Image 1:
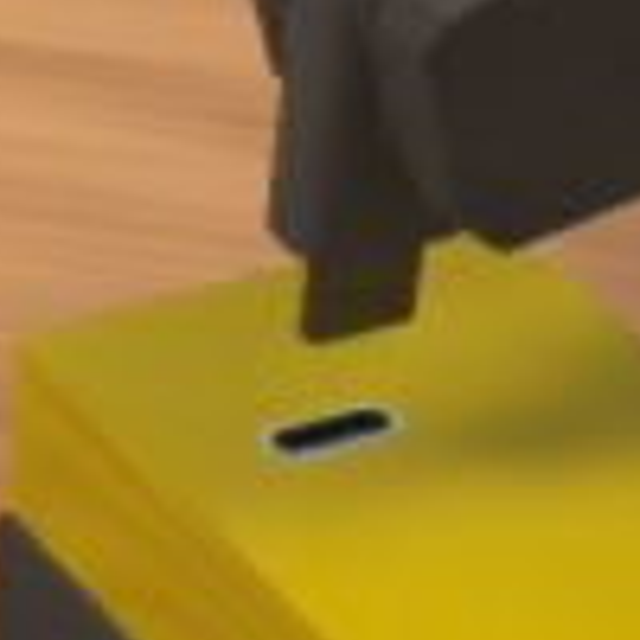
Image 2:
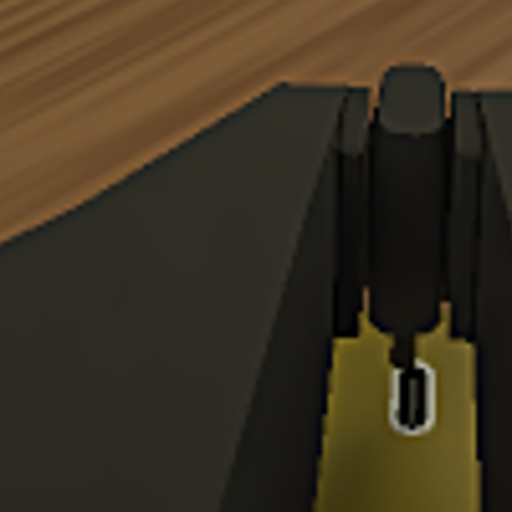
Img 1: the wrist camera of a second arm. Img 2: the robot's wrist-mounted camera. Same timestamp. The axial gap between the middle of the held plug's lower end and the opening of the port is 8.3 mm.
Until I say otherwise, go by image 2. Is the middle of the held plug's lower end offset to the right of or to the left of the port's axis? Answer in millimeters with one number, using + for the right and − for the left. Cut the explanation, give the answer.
-1
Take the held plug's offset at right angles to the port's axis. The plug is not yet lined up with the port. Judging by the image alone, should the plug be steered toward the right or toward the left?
Toward the right
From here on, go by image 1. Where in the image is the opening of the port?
(331, 431)
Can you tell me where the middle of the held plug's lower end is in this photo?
(355, 326)
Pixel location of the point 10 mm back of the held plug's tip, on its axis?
(375, 183)
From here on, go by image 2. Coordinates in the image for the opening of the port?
(412, 397)
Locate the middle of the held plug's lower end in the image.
(403, 341)
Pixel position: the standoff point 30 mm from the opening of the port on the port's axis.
(422, 172)
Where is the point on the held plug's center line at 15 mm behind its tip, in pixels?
(407, 227)
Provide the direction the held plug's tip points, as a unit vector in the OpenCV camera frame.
[0.00, 0.88, 0.48]
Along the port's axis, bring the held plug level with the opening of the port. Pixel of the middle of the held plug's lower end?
(401, 396)
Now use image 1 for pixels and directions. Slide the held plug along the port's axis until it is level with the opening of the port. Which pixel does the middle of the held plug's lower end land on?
(340, 439)
